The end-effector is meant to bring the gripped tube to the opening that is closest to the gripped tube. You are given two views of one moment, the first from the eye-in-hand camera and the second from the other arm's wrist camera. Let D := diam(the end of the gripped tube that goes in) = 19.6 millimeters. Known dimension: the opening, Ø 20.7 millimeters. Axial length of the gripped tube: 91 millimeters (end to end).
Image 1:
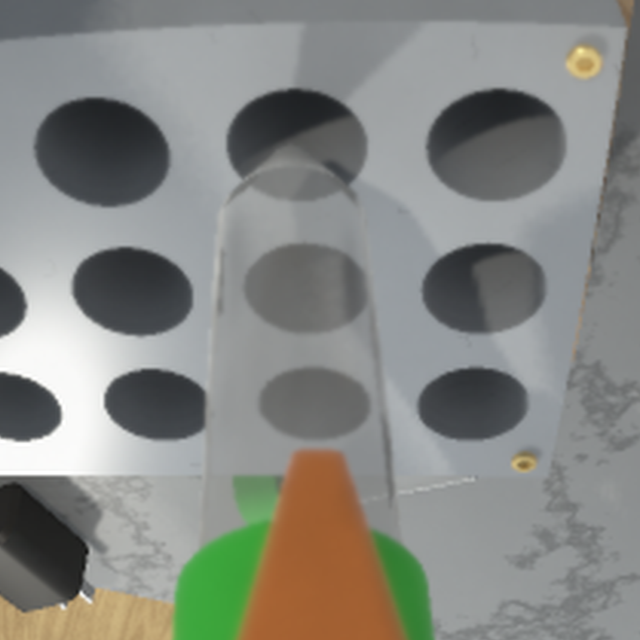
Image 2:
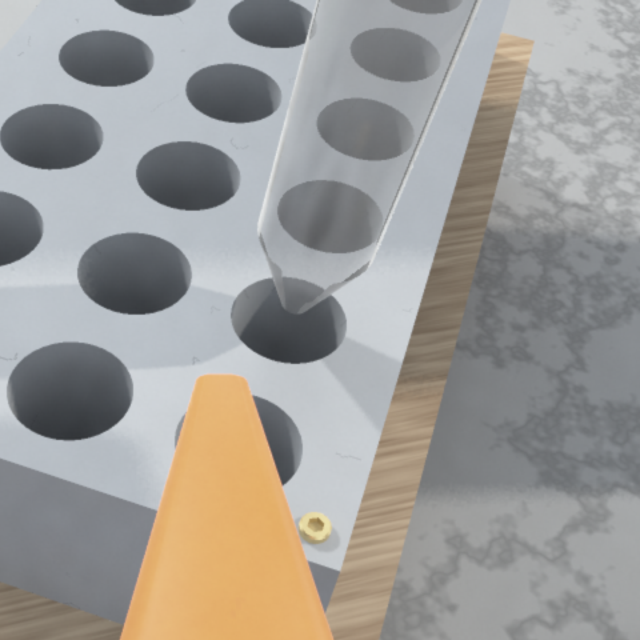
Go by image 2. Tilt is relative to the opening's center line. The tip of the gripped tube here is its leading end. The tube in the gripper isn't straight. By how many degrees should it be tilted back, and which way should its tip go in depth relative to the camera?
5°, tip toward the camera
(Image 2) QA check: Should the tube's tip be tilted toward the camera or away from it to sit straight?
The tip should be tilted 5° toward the camera.
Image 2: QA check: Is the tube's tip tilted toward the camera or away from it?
The tip is tilted 5° away from the camera.
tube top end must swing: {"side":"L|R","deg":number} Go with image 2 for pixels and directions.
{"side":"L","deg":5}
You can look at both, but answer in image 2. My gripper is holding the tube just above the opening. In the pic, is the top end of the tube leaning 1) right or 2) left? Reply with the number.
1
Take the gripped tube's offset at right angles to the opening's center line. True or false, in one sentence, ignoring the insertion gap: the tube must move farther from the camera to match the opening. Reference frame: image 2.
False, it must not move farther from the camera.
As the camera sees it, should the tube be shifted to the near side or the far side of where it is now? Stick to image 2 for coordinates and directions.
the near side
